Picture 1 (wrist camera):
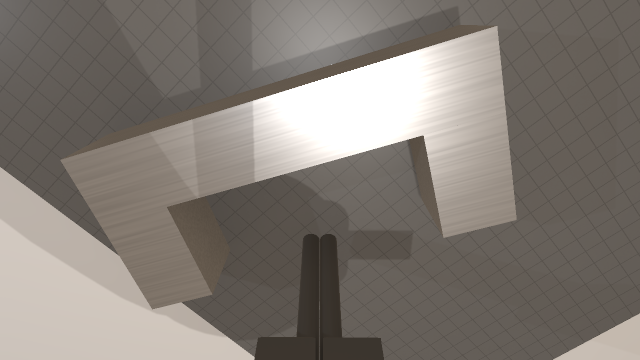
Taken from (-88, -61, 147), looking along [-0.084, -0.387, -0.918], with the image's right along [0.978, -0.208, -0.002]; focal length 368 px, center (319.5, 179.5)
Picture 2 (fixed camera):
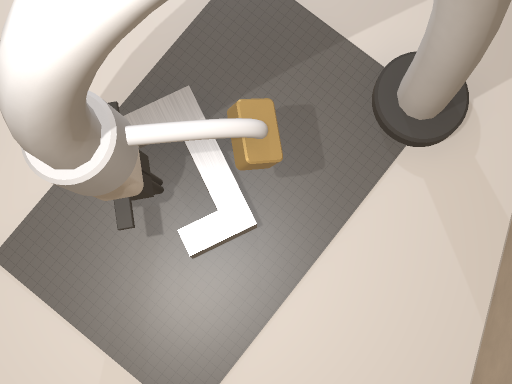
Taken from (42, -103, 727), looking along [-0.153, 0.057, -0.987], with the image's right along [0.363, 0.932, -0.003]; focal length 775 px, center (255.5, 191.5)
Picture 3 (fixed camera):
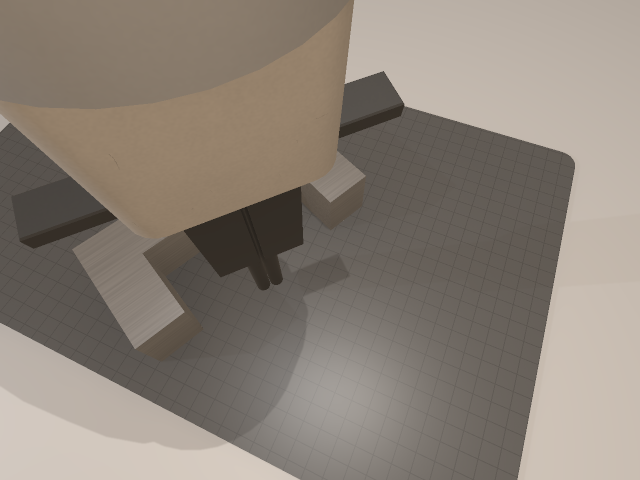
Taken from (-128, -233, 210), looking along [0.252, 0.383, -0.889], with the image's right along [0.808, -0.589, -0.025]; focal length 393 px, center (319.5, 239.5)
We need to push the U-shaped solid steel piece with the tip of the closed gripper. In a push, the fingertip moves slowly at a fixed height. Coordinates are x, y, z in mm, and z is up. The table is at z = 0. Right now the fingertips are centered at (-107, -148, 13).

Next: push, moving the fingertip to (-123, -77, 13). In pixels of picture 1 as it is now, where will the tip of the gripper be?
(236, 90)

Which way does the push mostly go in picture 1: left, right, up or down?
up

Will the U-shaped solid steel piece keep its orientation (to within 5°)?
No
